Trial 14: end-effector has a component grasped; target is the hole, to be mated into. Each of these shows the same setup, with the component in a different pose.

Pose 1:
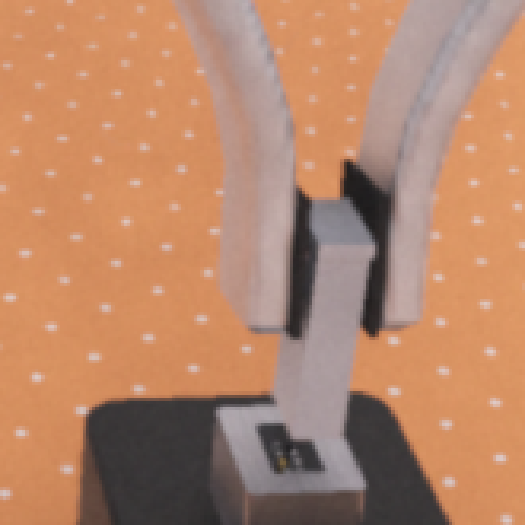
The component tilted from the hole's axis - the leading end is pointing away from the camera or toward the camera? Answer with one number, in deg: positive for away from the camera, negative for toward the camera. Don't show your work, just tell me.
-1.0

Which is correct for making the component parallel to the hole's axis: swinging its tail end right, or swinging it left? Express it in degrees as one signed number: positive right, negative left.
-0.6

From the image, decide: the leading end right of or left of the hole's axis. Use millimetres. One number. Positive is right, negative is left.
+1.6

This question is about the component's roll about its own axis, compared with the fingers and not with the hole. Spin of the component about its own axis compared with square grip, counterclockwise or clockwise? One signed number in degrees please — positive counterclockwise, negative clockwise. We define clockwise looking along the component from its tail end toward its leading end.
0.0

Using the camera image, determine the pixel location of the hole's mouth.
(289, 447)

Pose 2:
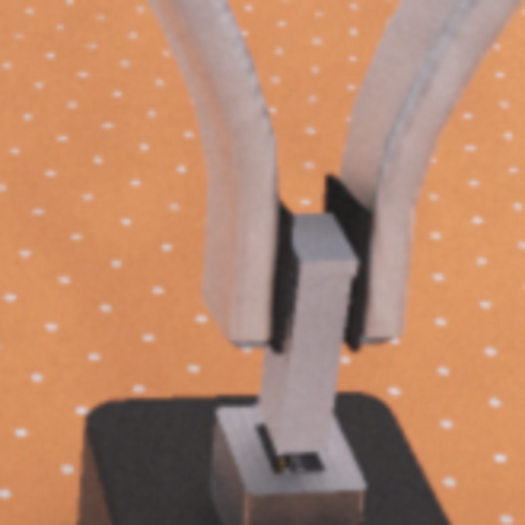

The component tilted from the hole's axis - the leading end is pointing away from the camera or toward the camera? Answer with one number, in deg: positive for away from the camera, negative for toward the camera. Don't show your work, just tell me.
0.0

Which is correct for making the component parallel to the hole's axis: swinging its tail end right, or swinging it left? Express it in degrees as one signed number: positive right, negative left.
0.0

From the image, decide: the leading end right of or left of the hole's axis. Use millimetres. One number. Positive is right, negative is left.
0.0

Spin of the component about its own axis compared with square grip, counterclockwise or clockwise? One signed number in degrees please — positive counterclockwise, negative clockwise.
0.0

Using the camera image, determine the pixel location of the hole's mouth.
(289, 447)

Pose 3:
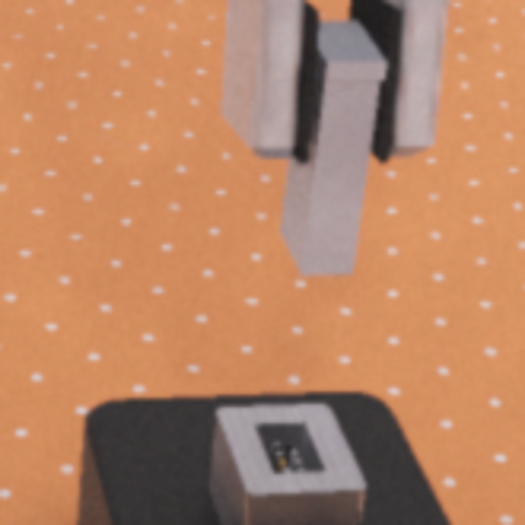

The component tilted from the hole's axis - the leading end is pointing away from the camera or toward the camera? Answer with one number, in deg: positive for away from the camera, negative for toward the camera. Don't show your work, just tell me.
0.0

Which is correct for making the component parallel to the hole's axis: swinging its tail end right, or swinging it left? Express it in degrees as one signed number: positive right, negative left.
0.0

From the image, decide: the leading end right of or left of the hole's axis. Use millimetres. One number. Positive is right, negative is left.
+0.1

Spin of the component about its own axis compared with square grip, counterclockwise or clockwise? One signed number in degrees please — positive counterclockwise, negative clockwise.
0.0

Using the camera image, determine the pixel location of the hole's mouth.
(289, 447)

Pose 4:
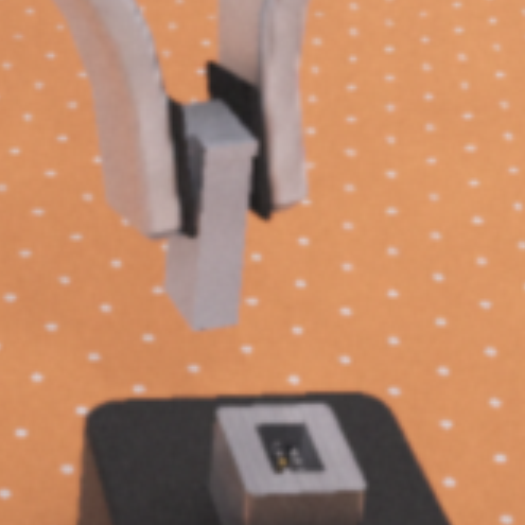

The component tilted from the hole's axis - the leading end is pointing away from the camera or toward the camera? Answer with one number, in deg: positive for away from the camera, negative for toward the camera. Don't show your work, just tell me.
+2.6

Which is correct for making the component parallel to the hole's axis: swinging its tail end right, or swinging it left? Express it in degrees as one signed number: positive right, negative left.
+1.2

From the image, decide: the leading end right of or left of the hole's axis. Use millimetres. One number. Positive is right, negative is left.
-13.9

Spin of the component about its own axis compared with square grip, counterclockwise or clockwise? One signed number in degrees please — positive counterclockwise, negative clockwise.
-0.3

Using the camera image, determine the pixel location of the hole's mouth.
(289, 447)
